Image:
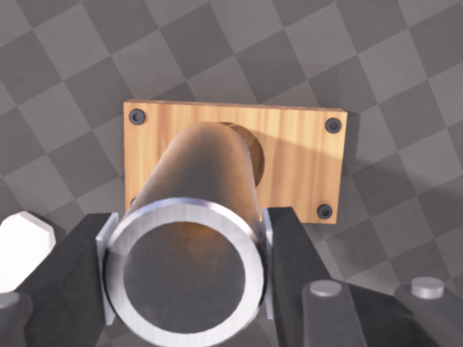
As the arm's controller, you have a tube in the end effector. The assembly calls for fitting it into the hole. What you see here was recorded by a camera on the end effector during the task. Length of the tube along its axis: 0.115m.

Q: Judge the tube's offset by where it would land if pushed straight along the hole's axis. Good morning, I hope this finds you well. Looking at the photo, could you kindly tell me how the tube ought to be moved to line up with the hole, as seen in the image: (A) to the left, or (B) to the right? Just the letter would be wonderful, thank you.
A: B
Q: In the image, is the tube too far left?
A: Yes
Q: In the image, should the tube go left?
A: No
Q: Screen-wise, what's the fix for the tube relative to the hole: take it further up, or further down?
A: Take it further down on the screen.
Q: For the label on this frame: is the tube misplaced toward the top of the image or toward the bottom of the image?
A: Top
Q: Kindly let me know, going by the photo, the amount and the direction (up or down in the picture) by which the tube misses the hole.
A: Up, 2 mm
